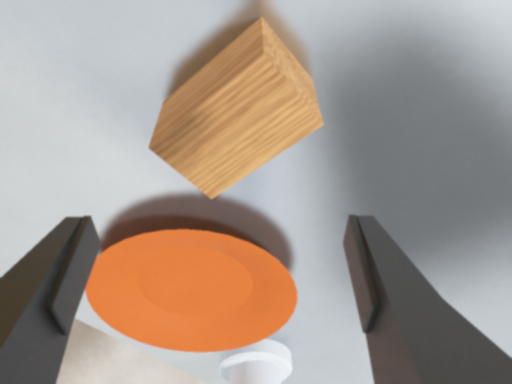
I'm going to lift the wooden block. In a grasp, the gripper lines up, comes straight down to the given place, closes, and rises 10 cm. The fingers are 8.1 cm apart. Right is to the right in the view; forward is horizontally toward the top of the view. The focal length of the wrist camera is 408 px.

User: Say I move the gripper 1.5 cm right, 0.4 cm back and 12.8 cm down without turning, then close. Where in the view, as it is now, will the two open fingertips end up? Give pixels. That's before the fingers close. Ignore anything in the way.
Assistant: [189, 69] and [331, 69]

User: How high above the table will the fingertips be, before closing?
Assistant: 2.8 cm

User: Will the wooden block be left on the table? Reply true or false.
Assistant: true
